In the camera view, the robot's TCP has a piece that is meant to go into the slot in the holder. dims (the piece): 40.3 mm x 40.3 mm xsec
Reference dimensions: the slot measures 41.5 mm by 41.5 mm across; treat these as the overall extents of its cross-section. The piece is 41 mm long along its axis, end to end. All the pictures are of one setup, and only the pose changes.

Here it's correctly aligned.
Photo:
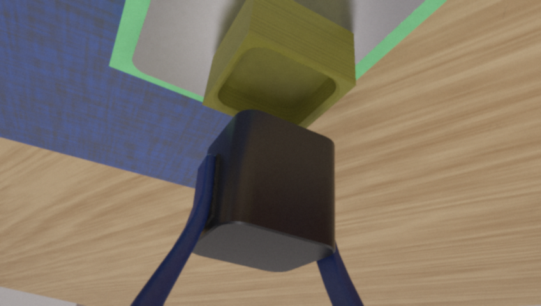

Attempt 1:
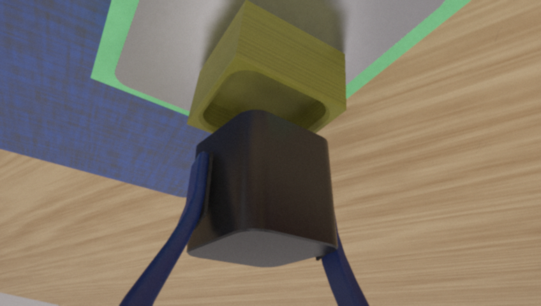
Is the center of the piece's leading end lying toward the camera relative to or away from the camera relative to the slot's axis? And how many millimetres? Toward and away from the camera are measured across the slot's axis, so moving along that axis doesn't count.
toward, 2.0 mm
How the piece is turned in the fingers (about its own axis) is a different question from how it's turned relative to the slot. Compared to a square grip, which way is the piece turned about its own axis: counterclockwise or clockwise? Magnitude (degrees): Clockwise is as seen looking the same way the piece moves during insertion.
clockwise, 11°
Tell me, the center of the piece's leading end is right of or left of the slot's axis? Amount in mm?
right, 1.0 mm
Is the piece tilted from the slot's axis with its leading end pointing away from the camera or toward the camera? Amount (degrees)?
toward, 3°
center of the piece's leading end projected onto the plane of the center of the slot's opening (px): (265, 114)

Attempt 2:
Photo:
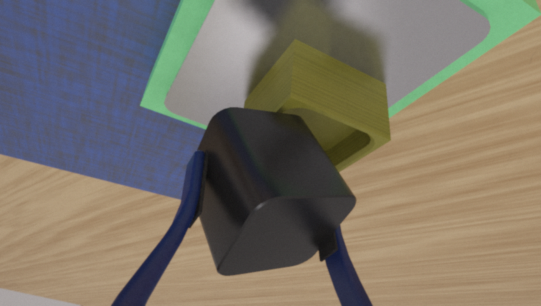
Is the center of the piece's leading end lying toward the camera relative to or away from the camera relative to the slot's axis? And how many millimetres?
toward, 13.7 mm
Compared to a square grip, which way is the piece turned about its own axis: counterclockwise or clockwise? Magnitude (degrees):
counterclockwise, 4°
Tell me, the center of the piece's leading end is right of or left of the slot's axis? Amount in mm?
left, 25.9 mm
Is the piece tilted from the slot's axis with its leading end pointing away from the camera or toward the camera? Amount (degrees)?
away, 12°
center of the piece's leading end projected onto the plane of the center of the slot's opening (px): (249, 123)

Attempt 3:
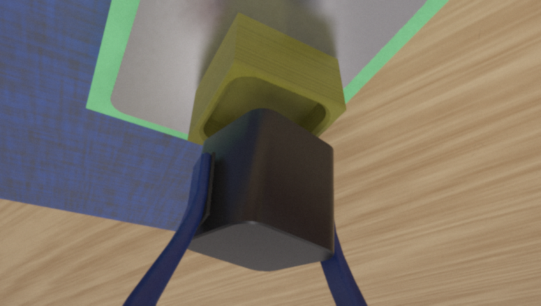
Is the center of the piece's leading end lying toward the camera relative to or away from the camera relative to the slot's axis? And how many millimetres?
toward, 1.2 mm
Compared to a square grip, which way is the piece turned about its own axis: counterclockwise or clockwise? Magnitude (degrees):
clockwise, 13°
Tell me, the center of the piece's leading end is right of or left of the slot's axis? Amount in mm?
right, 1.9 mm
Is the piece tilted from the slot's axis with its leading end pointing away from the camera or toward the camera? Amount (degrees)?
toward, 6°
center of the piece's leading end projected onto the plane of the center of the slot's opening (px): (267, 124)

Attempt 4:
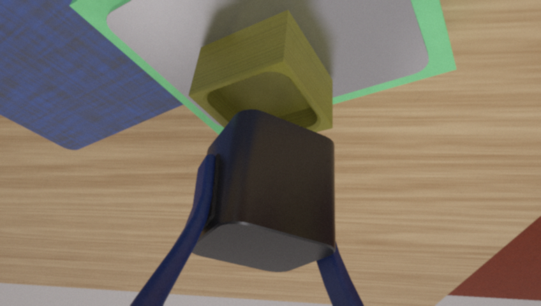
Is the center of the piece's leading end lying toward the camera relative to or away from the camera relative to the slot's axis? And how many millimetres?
toward, 14.1 mm
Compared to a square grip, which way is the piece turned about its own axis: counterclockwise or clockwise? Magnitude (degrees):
0°
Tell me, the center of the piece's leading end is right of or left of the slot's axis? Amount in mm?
right, 4.2 mm
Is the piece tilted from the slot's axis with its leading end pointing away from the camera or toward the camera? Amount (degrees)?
0°
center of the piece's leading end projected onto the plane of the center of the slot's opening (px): (274, 93)

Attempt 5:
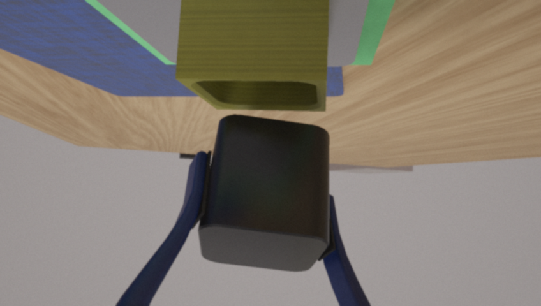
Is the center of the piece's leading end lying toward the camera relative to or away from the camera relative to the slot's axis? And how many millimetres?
away, 7.0 mm
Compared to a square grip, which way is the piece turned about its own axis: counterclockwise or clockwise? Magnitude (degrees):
counterclockwise, 22°
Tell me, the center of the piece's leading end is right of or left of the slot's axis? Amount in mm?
right, 4.5 mm
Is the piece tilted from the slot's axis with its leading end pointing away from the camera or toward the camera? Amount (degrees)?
away, 26°
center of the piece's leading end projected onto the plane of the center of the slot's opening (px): (272, 102)

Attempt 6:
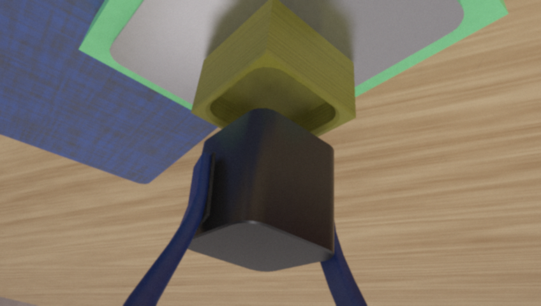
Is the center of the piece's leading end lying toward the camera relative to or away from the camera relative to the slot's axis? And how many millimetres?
0.0 mm
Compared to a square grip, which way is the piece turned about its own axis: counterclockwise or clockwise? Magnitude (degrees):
clockwise, 13°
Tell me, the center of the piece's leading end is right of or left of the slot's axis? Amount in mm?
0.0 mm
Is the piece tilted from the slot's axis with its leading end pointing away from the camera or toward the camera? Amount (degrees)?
0°
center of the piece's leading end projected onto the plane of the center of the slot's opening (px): (271, 115)

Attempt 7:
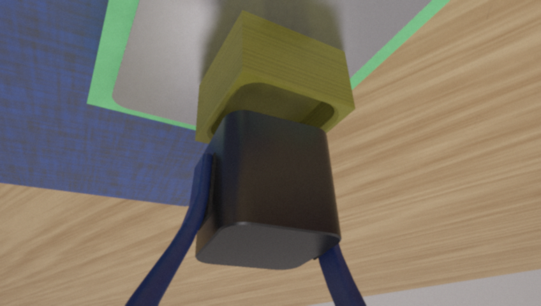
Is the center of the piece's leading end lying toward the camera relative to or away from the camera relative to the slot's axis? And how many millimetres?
toward, 2.1 mm
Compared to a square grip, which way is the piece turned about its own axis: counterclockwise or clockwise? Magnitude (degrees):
counterclockwise, 4°
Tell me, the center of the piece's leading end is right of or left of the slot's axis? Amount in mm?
left, 3.9 mm
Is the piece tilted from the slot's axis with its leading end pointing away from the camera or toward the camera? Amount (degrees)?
away, 2°
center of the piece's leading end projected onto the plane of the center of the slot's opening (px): (261, 123)
